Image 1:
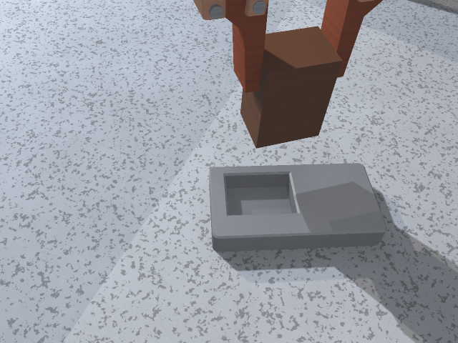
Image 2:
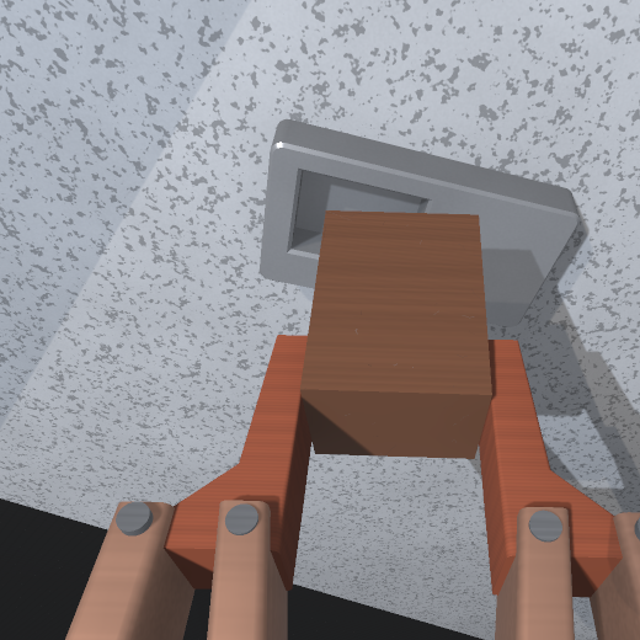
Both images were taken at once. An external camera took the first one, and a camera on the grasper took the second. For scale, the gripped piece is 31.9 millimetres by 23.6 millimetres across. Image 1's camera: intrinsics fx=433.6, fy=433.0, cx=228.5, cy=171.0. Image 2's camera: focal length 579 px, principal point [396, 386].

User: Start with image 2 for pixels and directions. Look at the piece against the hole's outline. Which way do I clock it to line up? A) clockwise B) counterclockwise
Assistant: A
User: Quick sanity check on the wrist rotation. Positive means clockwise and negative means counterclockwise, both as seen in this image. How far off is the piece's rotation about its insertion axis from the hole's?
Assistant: -13°
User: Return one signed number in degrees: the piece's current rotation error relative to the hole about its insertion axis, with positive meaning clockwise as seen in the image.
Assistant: -13
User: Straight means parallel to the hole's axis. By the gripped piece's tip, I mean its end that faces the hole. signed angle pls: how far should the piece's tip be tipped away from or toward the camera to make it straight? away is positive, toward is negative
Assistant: +5°
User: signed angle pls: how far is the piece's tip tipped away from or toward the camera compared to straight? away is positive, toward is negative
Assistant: -5°
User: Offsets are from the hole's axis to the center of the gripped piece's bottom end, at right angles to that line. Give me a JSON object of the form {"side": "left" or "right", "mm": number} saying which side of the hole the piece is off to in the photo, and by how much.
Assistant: {"side": "right", "mm": 11.4}
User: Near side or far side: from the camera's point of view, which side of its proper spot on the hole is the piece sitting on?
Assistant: Near side
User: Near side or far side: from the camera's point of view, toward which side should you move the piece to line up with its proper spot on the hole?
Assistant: Far side
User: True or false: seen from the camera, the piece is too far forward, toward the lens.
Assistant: True
